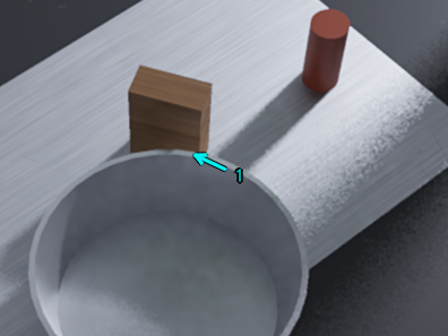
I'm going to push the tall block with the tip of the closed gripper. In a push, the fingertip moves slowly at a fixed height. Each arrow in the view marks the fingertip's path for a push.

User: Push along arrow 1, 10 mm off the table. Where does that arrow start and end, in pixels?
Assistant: From [224, 169] to [195, 155]

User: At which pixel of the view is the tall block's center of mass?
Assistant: [169, 120]

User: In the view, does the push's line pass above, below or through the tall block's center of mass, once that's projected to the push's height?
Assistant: Through it

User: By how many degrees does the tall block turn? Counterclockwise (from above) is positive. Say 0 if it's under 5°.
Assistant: 0
